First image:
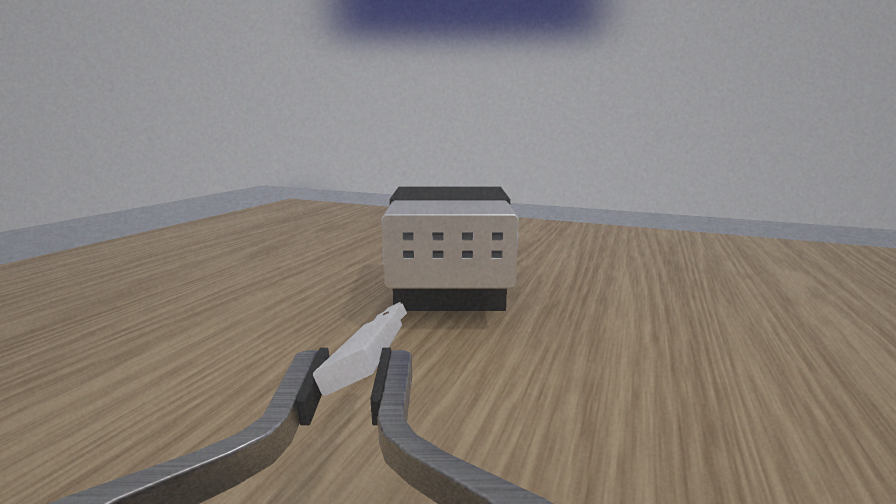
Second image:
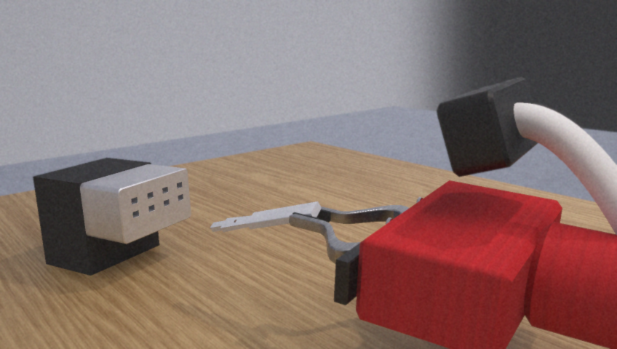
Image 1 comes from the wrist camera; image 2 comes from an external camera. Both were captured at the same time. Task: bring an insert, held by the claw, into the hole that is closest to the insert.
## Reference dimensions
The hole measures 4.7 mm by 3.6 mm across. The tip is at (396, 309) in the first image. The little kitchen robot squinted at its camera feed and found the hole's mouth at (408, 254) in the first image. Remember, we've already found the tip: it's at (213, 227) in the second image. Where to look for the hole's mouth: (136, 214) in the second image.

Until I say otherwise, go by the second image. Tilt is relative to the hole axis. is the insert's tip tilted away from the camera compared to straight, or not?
yes
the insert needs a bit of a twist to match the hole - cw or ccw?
cw
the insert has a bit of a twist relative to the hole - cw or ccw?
ccw
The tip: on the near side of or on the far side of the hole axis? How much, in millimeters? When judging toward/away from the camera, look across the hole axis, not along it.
1.1 mm to the far side
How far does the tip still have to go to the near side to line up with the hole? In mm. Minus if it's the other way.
1.1
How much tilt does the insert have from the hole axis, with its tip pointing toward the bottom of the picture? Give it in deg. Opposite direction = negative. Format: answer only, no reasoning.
13.7
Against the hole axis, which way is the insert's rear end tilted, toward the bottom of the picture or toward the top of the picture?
up
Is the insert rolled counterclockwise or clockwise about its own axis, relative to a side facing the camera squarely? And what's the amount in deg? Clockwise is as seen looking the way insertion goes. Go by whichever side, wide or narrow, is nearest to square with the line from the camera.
Unclear from this view: probably between 10.0° counterclockwise and 53.0° counterclockwise. I'd look again from closer, or from another side.
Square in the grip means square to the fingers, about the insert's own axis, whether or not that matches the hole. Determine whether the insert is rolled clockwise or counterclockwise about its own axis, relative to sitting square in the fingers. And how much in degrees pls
24.9° counterclockwise
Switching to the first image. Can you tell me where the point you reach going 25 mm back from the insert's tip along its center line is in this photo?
(384, 323)
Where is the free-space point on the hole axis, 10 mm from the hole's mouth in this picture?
(406, 261)
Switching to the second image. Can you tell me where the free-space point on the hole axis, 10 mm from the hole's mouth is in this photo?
(148, 216)
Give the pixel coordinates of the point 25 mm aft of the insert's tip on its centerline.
(247, 221)
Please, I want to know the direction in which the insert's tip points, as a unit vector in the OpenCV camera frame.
[-0.81, 0.17, 0.57]
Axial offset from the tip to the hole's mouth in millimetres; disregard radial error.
58.2 mm
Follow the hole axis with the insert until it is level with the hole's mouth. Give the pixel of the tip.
(137, 214)
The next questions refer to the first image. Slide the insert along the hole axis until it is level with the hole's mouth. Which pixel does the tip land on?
(410, 255)
